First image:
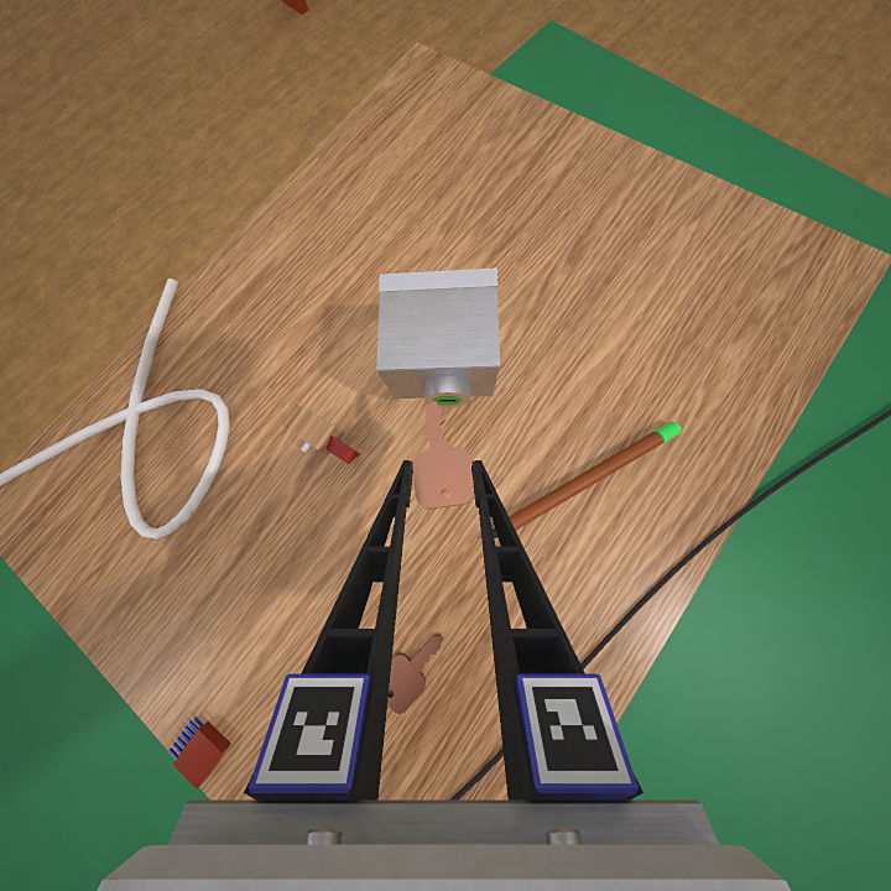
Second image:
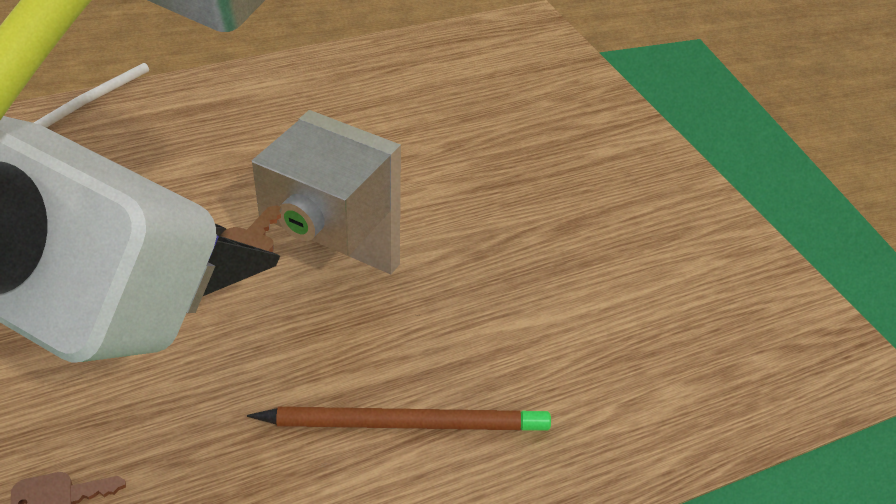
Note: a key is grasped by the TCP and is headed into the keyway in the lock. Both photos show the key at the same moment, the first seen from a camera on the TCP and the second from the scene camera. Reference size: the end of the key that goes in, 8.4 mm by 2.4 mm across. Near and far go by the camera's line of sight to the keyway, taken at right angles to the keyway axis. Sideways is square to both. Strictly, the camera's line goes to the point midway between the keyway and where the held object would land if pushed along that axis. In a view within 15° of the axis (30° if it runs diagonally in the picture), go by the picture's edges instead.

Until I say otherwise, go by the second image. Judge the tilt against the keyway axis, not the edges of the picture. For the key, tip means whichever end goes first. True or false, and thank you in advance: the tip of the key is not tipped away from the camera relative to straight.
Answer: False
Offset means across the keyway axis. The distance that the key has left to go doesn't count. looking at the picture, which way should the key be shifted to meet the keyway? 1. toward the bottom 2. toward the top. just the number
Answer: 1
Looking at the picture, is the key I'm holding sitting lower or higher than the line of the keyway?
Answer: higher
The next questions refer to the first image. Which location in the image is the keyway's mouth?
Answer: (447, 400)
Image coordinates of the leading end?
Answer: (433, 402)
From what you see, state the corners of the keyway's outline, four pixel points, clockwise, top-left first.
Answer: (438, 399), (455, 399), (456, 401), (439, 401)
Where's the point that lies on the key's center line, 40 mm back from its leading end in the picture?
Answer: (444, 487)
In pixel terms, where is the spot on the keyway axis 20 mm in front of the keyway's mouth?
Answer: (447, 439)
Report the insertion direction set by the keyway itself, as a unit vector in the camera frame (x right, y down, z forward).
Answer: [0.00, -0.98, 0.21]
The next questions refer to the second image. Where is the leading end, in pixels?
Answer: (279, 208)
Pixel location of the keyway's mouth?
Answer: (296, 222)
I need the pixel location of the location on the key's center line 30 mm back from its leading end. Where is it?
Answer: (246, 243)
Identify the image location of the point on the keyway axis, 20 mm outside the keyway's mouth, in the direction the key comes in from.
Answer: (271, 246)
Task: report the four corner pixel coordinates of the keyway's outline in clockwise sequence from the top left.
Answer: (288, 217), (303, 223), (303, 227), (289, 221)
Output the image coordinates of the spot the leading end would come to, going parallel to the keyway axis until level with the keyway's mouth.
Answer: (284, 202)
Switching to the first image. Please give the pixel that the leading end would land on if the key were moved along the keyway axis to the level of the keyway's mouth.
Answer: (433, 393)
